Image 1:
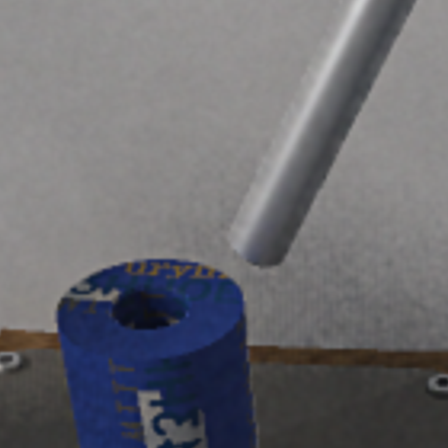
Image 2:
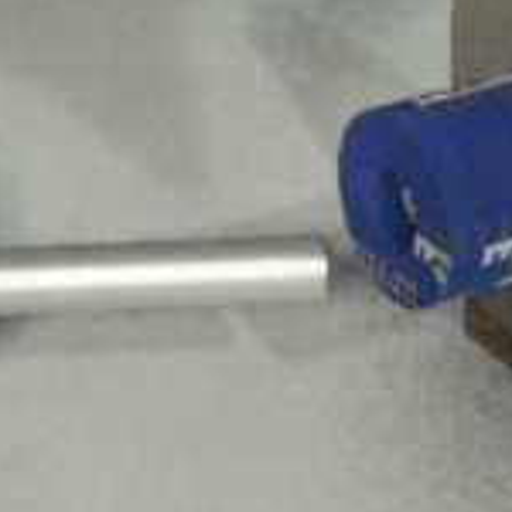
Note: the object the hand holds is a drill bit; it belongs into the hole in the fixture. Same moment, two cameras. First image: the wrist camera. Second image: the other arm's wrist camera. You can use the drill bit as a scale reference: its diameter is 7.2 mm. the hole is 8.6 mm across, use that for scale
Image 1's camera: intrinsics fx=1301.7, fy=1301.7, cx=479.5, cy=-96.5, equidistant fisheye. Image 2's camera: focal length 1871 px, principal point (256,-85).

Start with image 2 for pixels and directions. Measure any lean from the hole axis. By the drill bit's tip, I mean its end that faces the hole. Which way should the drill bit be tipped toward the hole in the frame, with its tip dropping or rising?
rising
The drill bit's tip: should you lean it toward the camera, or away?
away
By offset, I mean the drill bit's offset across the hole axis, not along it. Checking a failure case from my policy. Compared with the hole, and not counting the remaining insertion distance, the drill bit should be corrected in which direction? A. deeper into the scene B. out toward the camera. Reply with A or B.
B
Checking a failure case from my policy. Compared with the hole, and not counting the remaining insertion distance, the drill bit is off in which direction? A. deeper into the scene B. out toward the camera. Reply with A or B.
A
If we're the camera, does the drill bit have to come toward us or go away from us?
toward us
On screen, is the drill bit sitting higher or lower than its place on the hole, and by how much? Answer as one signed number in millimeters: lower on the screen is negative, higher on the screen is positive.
-3.9 mm
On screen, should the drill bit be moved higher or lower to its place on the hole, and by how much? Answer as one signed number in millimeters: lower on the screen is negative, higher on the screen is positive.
+3.9 mm
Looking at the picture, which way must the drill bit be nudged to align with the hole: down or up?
Up
